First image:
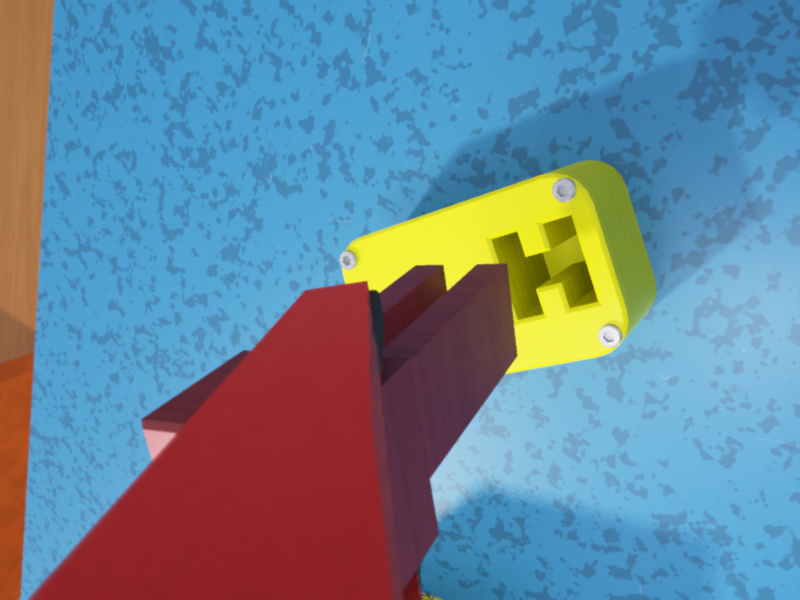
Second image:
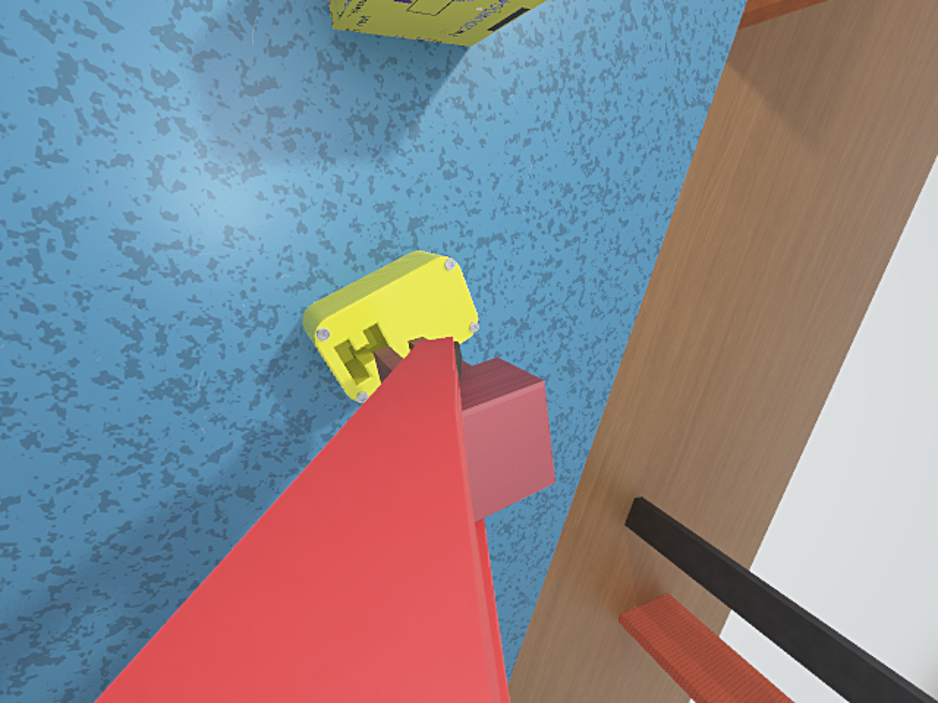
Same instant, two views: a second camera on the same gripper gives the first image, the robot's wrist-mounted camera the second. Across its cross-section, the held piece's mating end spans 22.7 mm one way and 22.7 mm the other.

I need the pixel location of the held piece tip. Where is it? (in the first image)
(466, 310)
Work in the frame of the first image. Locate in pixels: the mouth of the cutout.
(542, 270)
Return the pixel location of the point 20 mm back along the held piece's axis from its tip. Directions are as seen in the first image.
(432, 344)
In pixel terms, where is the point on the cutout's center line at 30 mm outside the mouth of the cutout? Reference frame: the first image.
(496, 299)
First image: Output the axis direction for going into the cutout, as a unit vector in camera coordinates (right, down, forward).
[0.51, -0.26, 0.82]
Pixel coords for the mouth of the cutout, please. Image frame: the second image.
(367, 355)
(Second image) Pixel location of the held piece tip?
(404, 367)
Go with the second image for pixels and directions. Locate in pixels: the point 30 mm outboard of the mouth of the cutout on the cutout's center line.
(388, 376)
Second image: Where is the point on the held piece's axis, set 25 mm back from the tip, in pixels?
(422, 385)
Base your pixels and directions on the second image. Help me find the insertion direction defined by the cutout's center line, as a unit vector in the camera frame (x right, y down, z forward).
[-0.51, -0.29, 0.81]
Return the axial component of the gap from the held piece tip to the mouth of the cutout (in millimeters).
31.5
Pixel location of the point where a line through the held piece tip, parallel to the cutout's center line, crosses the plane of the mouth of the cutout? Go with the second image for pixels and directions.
(380, 346)
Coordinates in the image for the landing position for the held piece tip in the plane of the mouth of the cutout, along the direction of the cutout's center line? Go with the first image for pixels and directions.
(517, 278)
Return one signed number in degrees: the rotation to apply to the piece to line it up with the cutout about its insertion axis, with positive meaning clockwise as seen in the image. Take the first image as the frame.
-15
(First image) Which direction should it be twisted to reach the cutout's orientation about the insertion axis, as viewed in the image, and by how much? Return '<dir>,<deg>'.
counterclockwise,15
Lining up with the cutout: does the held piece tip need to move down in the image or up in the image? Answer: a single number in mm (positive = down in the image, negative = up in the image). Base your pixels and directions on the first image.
-3.2
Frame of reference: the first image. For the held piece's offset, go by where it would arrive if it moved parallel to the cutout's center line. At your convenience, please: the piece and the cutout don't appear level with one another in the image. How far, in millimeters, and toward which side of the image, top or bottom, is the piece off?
Toward the bottom, 3.2 mm
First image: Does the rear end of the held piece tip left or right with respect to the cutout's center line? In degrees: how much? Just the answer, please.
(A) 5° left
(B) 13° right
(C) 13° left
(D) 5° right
D
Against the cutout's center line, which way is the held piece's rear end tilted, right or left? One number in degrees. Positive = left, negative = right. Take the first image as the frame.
-5
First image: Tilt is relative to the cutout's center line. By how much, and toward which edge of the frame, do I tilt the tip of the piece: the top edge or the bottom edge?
5° toward the bottom edge
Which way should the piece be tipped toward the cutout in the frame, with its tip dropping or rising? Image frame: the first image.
dropping
